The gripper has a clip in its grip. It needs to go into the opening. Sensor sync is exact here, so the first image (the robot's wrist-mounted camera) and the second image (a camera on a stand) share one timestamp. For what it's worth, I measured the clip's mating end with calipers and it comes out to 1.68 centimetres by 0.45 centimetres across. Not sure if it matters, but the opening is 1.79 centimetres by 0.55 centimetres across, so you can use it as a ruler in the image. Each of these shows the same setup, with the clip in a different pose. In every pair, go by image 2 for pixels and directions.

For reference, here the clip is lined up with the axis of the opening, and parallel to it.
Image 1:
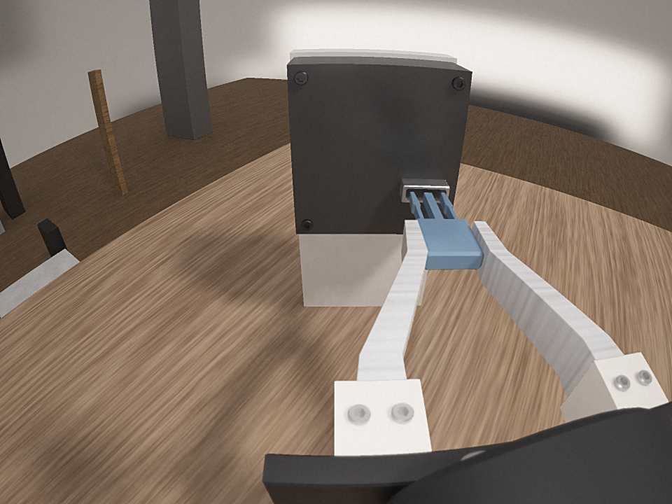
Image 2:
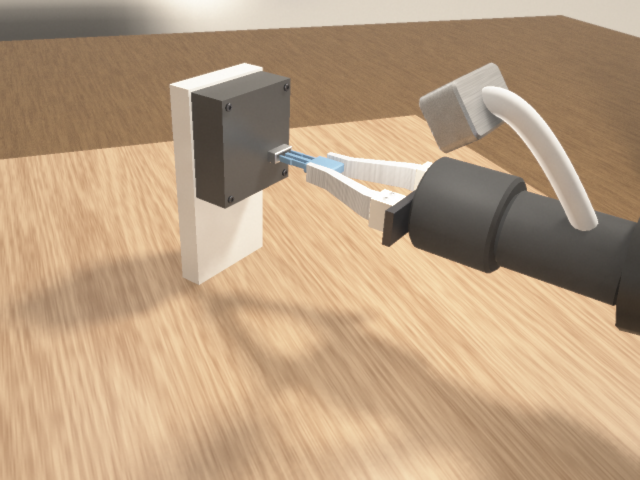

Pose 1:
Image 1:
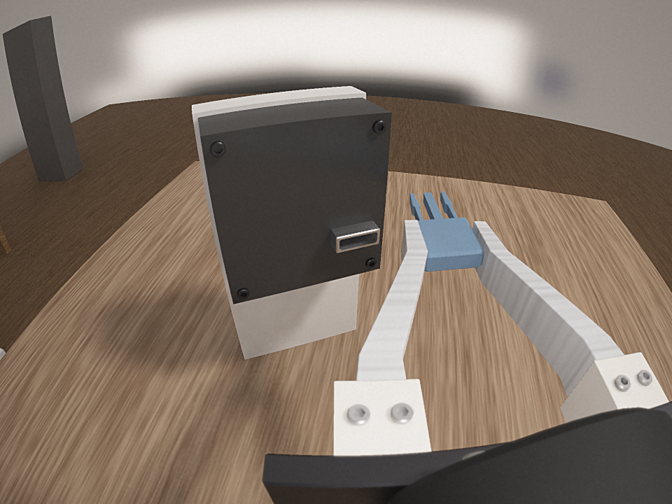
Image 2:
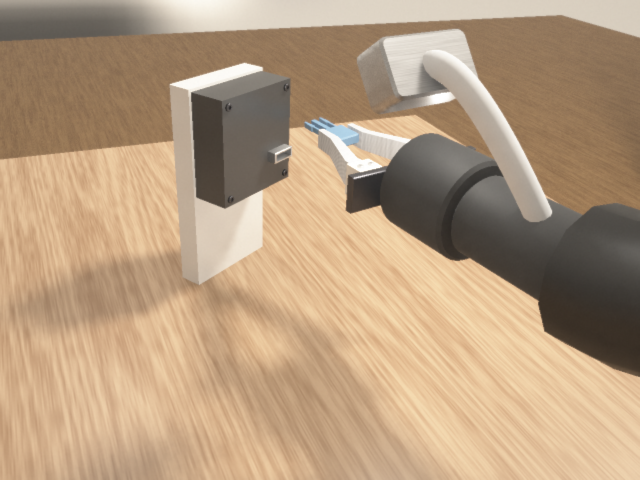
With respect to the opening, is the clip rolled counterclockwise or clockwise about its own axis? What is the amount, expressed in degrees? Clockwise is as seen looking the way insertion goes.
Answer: 5° counterclockwise
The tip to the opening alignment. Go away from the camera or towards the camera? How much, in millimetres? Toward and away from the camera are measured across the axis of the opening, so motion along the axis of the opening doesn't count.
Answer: 18.2 mm towards
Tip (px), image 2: (312, 122)
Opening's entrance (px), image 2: (283, 155)
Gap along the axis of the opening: 4.7 mm

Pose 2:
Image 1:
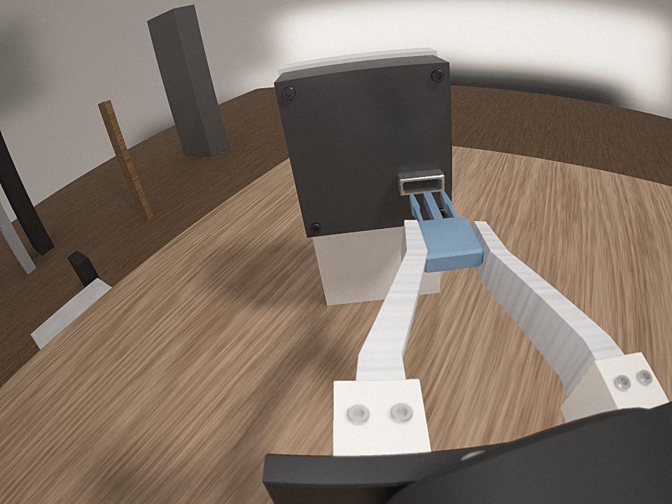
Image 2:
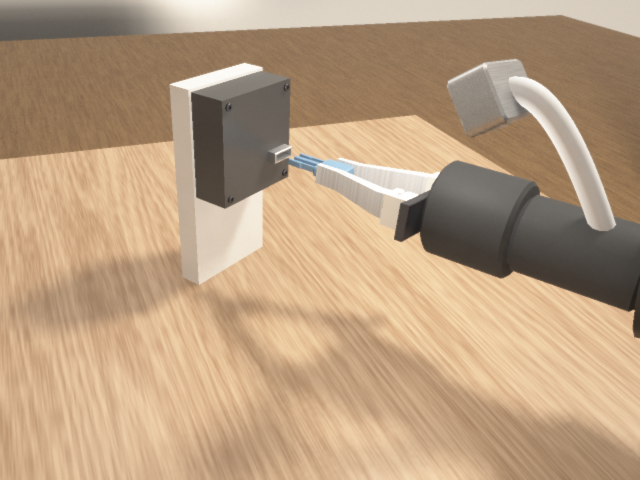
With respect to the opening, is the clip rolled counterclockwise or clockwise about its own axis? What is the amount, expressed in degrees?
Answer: 0°
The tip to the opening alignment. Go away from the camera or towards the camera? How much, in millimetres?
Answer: 0.1 mm away
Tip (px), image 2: (294, 158)
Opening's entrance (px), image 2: (283, 155)
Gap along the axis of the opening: 10.3 mm

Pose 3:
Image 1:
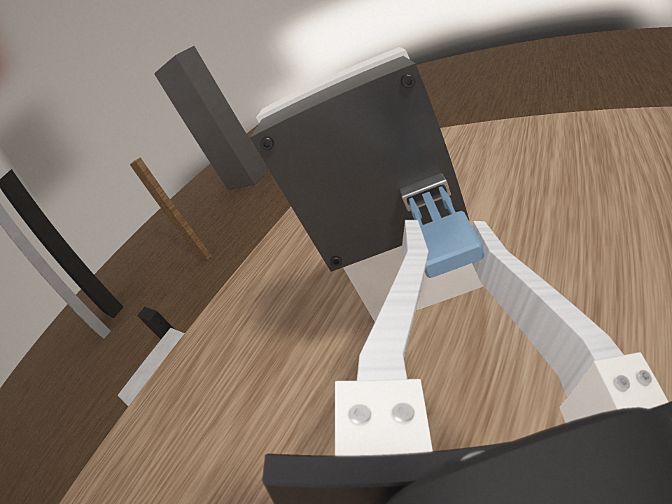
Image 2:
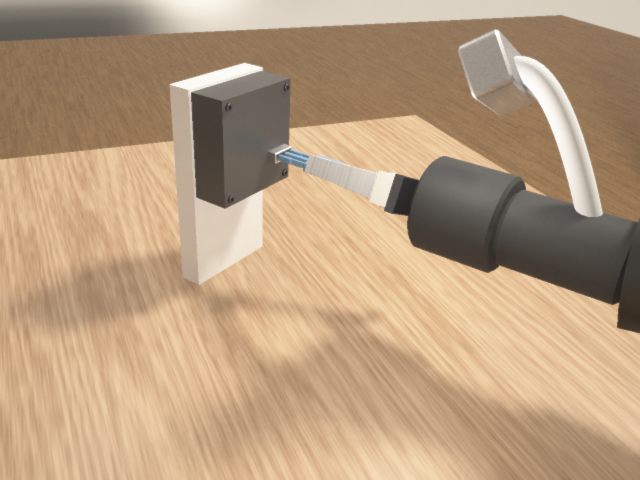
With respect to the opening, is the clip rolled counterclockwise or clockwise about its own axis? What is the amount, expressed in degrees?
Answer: 0°
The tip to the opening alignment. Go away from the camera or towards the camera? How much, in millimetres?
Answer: 0.3 mm away
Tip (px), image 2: (285, 154)
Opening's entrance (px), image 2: (283, 155)
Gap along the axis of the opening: 1.2 mm

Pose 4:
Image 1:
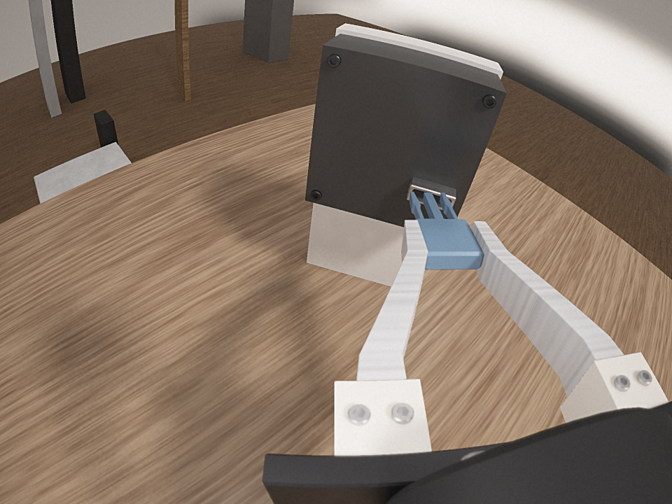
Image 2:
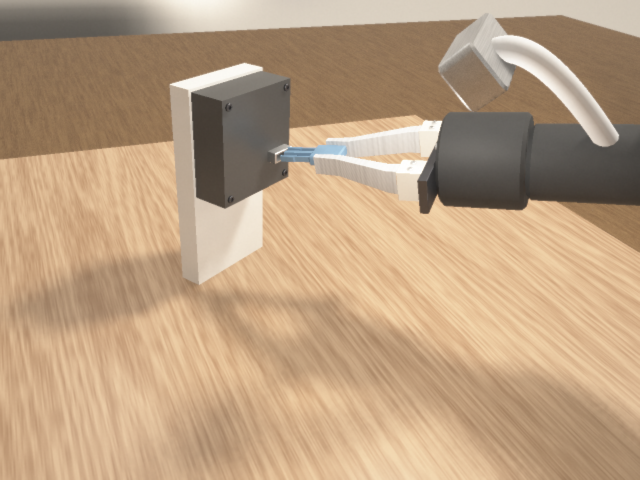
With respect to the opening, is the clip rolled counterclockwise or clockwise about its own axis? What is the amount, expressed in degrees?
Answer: 9° counterclockwise
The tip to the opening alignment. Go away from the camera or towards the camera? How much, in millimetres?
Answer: 3.1 mm away
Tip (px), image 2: (284, 154)
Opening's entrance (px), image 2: (283, 155)
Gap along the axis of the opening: 2.5 mm

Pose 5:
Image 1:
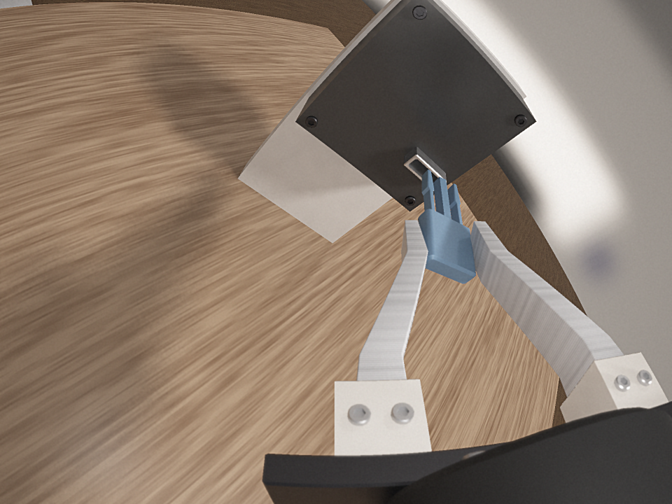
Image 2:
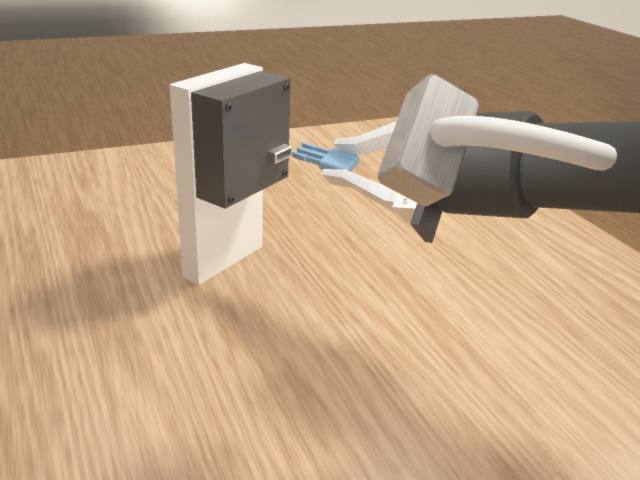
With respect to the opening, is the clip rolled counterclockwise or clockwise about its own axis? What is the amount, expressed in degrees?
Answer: 12° counterclockwise
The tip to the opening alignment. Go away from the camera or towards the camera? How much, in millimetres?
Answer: 3.8 mm away
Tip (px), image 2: (297, 149)
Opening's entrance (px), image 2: (283, 155)
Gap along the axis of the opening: 12.7 mm
